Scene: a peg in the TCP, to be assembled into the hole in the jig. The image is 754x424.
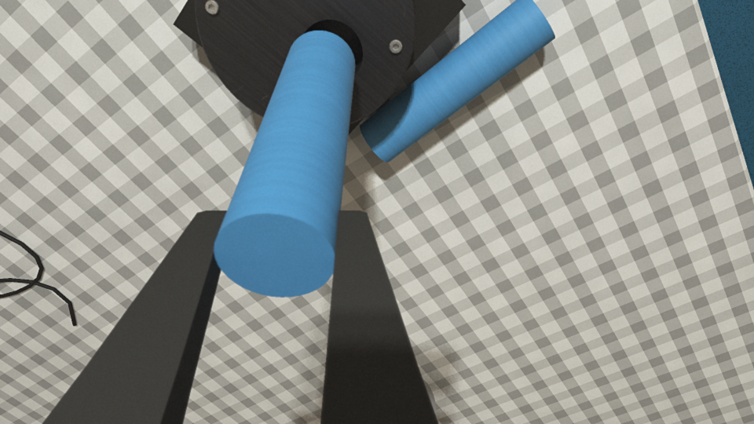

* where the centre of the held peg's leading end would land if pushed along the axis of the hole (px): (326, 55)
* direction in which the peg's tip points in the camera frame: [0.00, -0.64, 0.76]
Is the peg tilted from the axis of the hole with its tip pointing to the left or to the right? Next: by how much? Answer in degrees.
1° left
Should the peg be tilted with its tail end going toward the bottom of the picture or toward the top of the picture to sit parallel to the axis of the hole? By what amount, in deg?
9° up
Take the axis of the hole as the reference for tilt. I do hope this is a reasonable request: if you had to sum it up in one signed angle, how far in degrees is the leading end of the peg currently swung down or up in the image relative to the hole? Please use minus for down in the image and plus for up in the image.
+9°
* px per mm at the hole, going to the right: 2.4
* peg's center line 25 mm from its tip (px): (314, 94)
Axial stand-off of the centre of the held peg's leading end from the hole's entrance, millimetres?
Can't tell exactly when looking along the axis: about 10 to 31 mm. A look from the side would settle it.
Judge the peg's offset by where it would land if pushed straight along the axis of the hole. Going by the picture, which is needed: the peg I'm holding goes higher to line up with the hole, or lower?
higher
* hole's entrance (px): (331, 53)
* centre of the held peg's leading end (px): (321, 64)
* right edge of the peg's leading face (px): (355, 64)
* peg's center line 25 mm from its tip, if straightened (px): (311, 82)
